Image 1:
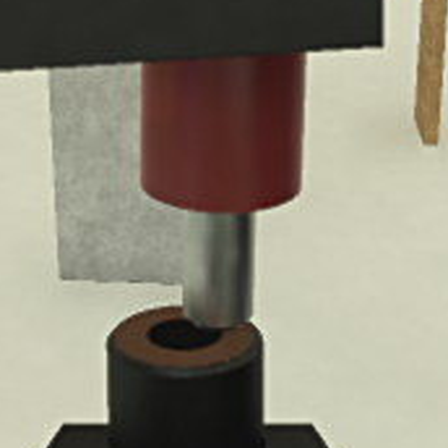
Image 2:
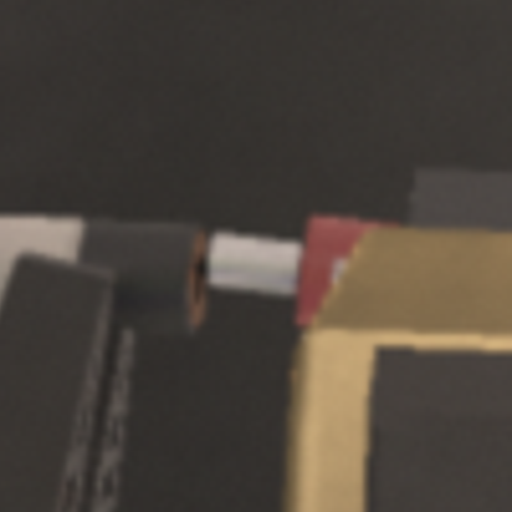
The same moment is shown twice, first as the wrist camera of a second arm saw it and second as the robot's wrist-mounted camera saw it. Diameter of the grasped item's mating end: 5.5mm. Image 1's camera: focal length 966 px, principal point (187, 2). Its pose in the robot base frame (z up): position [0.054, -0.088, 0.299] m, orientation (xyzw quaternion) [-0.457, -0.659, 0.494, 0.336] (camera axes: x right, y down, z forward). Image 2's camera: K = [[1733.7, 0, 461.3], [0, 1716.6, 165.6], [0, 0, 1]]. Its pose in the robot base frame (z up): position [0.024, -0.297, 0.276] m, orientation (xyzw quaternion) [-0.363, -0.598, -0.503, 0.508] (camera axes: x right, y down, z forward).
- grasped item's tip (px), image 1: (217, 319)
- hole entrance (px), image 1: (184, 334)
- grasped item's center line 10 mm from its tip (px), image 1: (220, 194)
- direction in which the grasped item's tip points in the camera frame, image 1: [-0.01, 0.98, 0.18]
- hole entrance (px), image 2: (198, 278)
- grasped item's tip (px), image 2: (205, 258)
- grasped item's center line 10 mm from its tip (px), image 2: (296, 269)
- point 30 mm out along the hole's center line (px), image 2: (476, 289)
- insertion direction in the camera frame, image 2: [-1.00, -0.04, 0.01]
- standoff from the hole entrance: 0.3 mm
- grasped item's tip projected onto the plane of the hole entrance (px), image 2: (202, 258)
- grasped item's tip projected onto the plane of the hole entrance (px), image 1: (217, 323)

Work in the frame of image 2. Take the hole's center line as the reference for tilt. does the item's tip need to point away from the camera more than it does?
yes

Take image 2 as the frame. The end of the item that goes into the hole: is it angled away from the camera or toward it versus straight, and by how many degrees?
Toward the camera, 3°

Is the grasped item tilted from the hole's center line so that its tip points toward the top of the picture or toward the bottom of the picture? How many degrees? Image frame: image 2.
up, 5 degrees

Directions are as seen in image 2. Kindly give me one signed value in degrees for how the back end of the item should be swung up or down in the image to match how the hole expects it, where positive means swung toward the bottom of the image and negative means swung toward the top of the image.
-5°

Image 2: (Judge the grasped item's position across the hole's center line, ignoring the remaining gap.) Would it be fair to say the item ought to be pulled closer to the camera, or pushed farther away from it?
pulled

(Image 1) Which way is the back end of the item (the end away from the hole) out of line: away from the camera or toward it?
Toward it

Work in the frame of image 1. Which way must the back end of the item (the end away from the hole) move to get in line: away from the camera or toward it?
Away from the camera
